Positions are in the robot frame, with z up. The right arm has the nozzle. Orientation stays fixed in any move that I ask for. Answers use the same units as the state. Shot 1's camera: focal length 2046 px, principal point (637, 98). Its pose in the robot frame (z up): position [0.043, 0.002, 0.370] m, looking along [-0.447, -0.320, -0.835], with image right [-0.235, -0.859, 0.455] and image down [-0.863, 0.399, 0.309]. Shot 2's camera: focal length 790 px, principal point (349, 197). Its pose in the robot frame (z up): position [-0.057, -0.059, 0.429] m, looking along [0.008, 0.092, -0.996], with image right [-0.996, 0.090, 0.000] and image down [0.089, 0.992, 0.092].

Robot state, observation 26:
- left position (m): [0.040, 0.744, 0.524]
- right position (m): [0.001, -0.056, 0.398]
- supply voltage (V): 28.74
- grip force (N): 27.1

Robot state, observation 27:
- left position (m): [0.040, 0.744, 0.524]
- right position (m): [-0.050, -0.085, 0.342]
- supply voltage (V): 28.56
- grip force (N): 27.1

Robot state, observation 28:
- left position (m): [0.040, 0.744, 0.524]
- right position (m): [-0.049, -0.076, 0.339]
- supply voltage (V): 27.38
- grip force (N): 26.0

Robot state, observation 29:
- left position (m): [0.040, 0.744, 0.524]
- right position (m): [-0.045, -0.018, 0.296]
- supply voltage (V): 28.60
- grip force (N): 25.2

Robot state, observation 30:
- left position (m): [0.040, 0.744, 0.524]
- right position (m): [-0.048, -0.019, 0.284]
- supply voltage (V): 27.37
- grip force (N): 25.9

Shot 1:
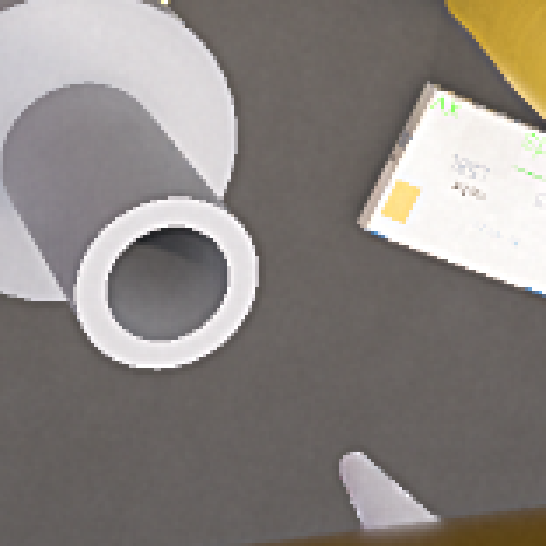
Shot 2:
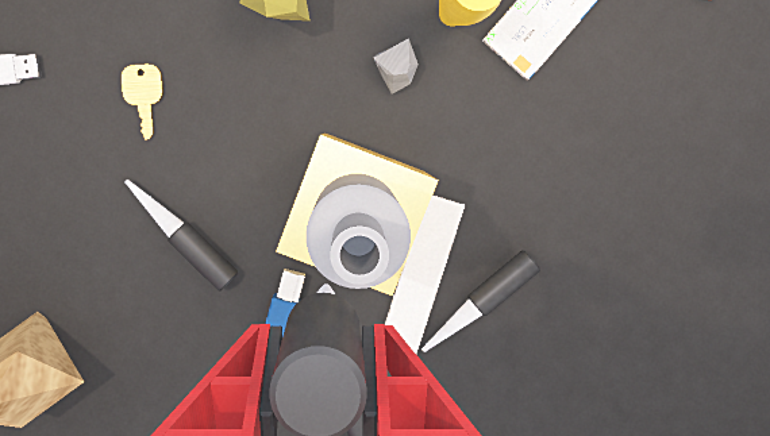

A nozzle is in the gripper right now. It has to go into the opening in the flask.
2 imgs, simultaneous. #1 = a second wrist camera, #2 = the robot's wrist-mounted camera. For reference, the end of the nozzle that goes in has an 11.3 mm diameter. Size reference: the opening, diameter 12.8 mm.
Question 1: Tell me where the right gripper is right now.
[-0.048, -0.019, 0.284]
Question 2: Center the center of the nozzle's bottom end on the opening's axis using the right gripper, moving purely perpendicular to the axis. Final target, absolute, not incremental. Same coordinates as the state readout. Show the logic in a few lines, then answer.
Now at [-0.048, -0.019, 0.284]
Move by [-0.009, 0.002, 0.000]
x: -0.048 - 0.009 = -0.057
y: -0.019 + 0.002 = -0.017
z: 0.284 + 0.000 = 0.284
Answer: [-0.057, -0.017, 0.284]
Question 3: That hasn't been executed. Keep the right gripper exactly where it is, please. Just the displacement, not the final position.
[0.000, 0.000, 0.000]
